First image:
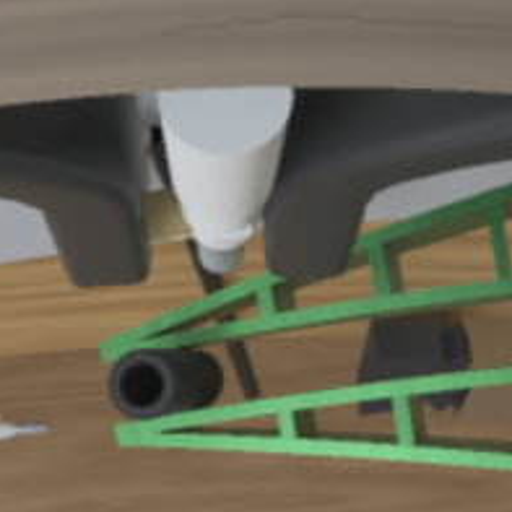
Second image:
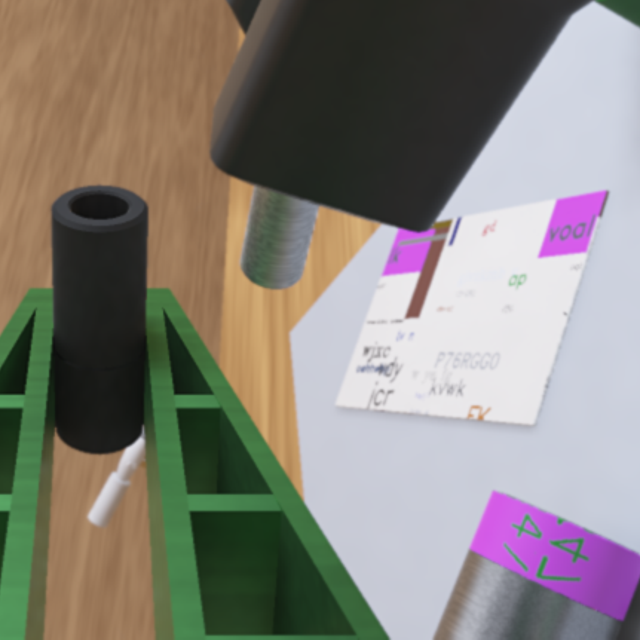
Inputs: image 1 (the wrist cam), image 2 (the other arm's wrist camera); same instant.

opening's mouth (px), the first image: [141, 384]
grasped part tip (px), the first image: [221, 252]
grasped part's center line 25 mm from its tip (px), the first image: [222, 197]
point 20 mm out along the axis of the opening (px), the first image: [78, 392]
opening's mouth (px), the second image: [99, 204]
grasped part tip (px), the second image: [271, 267]
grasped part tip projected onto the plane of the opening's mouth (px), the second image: [270, 276]
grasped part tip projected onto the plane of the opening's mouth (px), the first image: [222, 253]

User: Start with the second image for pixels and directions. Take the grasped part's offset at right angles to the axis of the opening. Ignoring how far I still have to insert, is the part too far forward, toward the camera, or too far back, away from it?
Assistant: It's too far forward.

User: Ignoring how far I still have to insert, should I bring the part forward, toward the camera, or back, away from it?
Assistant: I should bring it back.

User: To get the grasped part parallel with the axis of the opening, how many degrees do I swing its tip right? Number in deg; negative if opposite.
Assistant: 4

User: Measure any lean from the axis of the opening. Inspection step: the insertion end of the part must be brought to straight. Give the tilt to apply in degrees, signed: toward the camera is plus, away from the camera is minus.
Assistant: 14°

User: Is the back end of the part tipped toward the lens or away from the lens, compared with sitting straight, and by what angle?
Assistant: Toward the lens, 14°
